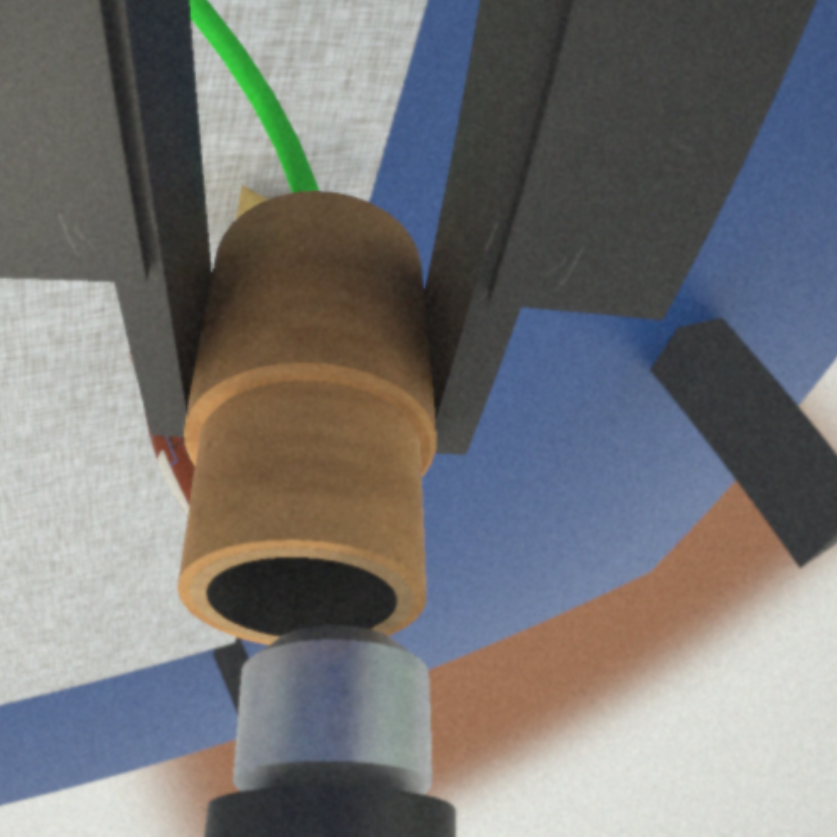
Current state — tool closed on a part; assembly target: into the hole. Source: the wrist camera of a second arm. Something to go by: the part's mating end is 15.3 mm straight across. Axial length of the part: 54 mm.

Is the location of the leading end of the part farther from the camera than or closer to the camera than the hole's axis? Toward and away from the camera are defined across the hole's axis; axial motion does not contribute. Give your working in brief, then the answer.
Tip at [335, 652], hole at [301, 601]
Gap along the axis ≈ 2.9 mm
Pushed straight in, it lands at [337, 621]
Its miss has a component of 18.1 px farther from the camera
Scale that way ≈ 4.97 px/mm
Offset = 18.1 / 4.97 = 3.6 mm
Answer: Farther
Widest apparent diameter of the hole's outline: 191 px
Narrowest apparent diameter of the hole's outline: 82 px
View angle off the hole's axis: 65 deg
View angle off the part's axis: 66 deg
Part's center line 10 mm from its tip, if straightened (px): [331, 767]
